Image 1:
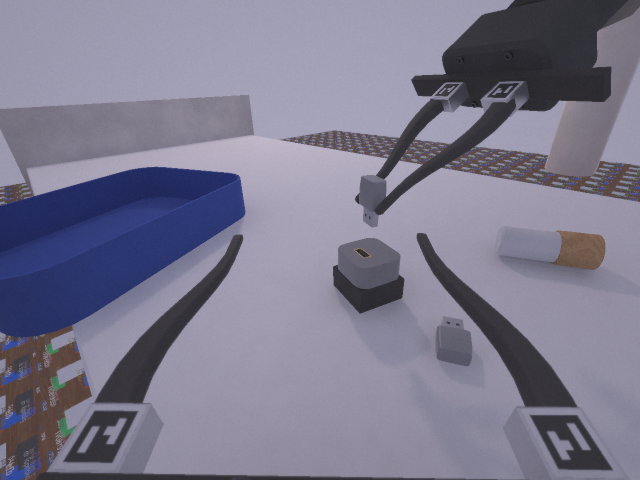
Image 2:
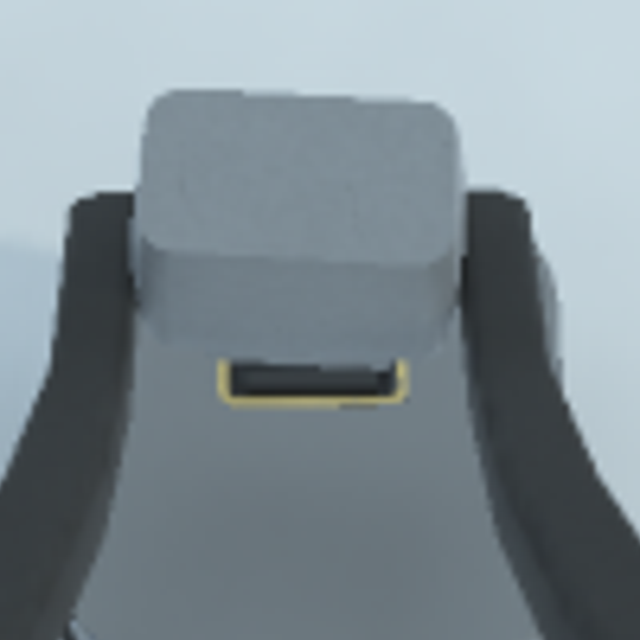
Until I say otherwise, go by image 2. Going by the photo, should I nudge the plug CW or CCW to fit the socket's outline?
Nudge it 4° CCW.
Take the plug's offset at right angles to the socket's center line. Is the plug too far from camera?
No
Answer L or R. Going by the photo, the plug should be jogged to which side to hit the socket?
R
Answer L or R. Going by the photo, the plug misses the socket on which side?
L
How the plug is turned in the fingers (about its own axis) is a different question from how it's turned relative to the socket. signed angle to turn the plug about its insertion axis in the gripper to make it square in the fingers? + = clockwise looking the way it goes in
-4°
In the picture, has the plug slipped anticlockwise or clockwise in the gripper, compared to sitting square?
clockwise
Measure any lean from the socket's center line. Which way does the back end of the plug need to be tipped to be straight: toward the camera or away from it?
The back end needs to be tipped away from the camera.
